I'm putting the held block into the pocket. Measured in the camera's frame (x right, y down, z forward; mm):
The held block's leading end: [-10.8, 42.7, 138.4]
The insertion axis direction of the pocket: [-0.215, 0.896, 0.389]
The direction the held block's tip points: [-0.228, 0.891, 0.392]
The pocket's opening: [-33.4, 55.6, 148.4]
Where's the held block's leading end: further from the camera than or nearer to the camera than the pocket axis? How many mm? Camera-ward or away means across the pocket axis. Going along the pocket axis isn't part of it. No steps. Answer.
Nearer, 3.9 mm
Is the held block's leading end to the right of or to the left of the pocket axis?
Right
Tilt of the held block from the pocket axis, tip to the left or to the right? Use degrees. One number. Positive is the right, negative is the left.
-1
